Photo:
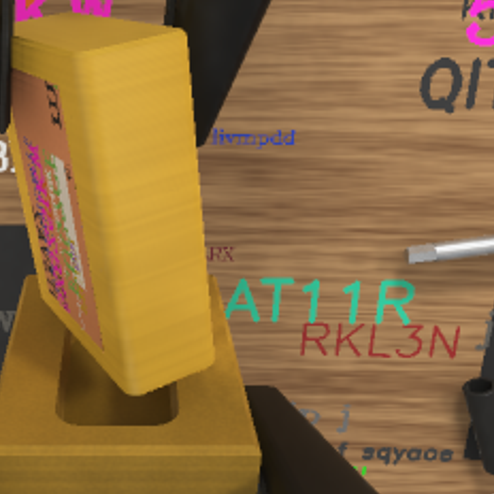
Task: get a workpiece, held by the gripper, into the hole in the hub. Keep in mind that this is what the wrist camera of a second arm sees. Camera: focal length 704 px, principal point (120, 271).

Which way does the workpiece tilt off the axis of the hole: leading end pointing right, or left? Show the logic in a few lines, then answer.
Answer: Leading end at (119, 327)
50 mm back along its center line: (77, 55)
If it were straight, that would be at (119, 52)
The difference has a component of 42.4 px left
At about 6.45 px/mm, that's 42.4 / 6.45 = 6.6 mm
Its tail end leans asin(6.6 / 50) = 8° that way, so its leading end points right
So: Right

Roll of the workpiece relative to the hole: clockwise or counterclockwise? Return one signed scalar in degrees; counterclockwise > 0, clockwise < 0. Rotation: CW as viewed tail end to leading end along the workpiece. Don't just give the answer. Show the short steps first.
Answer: Across its leading end, its midline runs from (81, 341) to (156, 313)
Matched to the hole, that would run from (78, 331) to (161, 322)
So it's rolled about 26° counterclockwise
So: +26

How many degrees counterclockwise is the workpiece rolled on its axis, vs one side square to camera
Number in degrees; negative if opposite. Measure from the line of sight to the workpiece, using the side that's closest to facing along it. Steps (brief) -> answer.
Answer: Across its leading end, its midline runs from (81, 341) to (156, 313)
Square to the camera, that would run from (78, 333) to (160, 320)
So it's rolled about 21° counterclockwise
So: +21

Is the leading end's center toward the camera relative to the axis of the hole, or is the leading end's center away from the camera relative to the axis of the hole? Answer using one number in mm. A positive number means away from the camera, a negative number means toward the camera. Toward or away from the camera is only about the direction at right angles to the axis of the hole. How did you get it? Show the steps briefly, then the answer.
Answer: Leading end at (119, 327), hole at (117, 346)
Gap along the axis ≈ 5.9 mm
Pushed straight in, it lands at (119, 353)
Its miss has a component of 7.3 px toward the camera
Scale that way ≈ 2.91 px/mm
Offset = 7.3 / 2.91 = 2.5 mm
So: -2.5

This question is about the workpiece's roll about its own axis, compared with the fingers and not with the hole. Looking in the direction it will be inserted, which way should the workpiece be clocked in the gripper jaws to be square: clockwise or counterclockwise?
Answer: Clockwise

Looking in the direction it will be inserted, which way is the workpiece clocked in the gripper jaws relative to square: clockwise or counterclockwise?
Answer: Counterclockwise

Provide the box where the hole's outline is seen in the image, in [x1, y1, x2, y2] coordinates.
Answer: [53, 287, 181, 425]

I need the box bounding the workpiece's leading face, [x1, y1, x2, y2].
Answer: [43, 274, 215, 398]

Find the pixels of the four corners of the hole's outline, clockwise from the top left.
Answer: (70, 287), (165, 287), (181, 425), (53, 425)

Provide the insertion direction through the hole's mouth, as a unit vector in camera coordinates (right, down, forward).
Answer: [0.00, 0.89, 0.46]

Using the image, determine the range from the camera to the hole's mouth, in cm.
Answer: 13.8 cm
